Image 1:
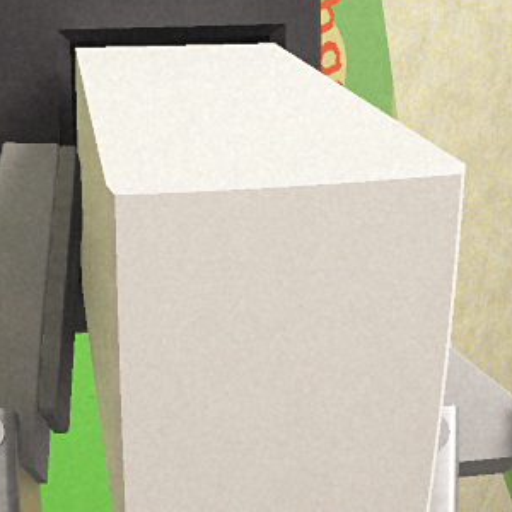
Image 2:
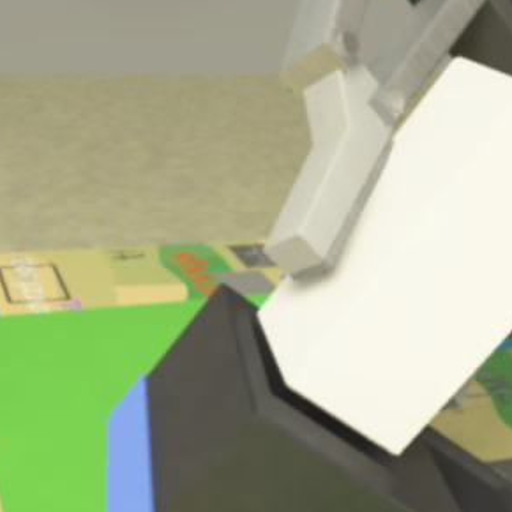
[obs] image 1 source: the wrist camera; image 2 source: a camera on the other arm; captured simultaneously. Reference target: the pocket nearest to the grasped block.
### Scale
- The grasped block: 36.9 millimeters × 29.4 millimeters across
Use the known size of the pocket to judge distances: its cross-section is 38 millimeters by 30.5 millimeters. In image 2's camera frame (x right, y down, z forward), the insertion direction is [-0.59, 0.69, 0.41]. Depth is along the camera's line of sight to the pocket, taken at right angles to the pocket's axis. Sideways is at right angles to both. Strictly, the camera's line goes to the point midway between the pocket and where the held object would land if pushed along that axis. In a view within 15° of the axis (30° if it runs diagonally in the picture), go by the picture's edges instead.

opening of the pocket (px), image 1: (175, 164)
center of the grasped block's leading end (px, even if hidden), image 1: (176, 166)
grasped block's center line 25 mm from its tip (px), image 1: (204, 222)
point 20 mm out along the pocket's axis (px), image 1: (194, 199)
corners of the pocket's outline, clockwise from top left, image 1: (70, 42), (272, 37), (273, 275), (79, 287)
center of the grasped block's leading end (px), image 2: (322, 382)
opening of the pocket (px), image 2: (318, 386)
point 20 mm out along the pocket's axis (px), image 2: (381, 316)
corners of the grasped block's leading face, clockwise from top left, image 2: (258, 317), (351, 379), (392, 453), (286, 385)
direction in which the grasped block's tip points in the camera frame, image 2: [-0.58, 0.73, 0.37]
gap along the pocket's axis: 1.3 mm
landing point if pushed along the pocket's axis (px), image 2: (318, 386)
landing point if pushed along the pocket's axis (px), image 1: (175, 164)

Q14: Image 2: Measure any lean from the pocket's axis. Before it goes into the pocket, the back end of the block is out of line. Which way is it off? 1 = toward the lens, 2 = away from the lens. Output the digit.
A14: 2

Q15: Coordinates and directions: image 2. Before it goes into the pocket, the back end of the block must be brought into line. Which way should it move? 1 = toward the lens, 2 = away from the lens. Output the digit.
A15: 1

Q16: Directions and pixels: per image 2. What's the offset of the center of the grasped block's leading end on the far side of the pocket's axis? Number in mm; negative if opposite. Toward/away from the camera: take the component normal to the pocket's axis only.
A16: 0.0

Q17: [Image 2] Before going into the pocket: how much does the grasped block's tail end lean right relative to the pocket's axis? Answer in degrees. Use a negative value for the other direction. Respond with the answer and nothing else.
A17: -2

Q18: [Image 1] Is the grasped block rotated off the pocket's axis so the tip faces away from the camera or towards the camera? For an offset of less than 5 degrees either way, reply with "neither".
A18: neither
